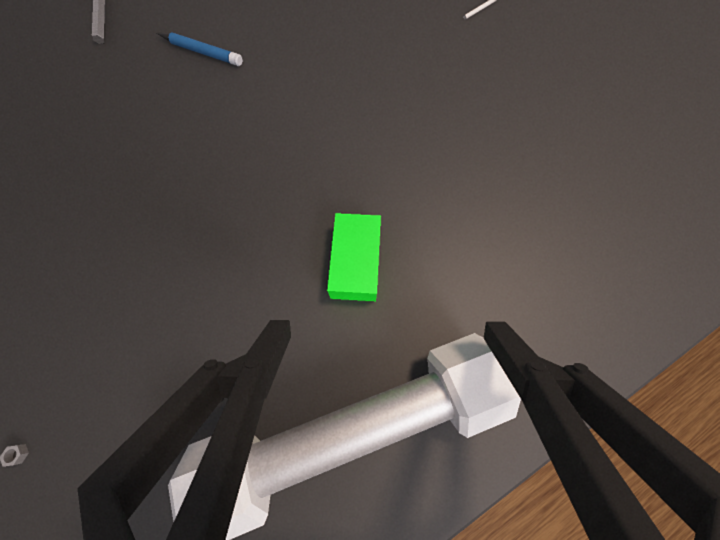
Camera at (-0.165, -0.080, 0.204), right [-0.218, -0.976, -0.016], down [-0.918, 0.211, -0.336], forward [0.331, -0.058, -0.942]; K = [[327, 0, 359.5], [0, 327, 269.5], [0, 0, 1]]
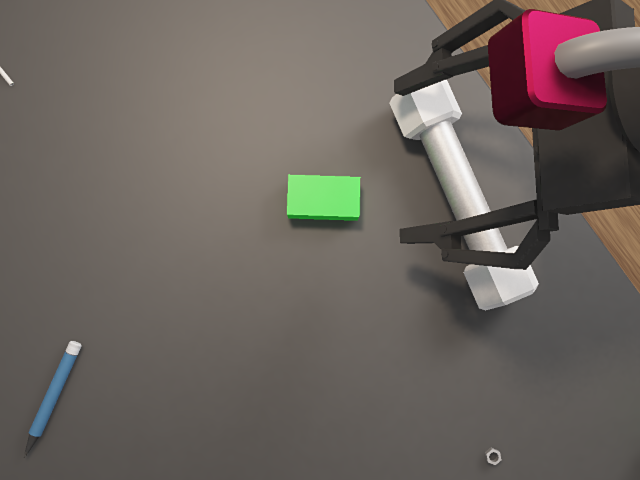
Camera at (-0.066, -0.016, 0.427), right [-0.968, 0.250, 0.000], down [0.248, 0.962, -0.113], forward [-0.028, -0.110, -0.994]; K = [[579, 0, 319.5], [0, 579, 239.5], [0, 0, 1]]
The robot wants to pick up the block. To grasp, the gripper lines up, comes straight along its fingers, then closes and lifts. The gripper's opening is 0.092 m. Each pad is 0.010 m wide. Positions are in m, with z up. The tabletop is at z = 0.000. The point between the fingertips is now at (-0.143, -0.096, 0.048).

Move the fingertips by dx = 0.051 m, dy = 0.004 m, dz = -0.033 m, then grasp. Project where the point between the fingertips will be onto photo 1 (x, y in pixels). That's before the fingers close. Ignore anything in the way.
(357, 258)

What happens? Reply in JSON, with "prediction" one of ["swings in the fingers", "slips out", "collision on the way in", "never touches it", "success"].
{"prediction": "success"}

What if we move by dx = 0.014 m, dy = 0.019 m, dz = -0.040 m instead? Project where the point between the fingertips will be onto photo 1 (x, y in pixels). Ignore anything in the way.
(346, 325)

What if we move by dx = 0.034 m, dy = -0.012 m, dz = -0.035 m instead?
(388, 280)

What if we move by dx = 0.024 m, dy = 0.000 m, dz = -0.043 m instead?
(373, 303)
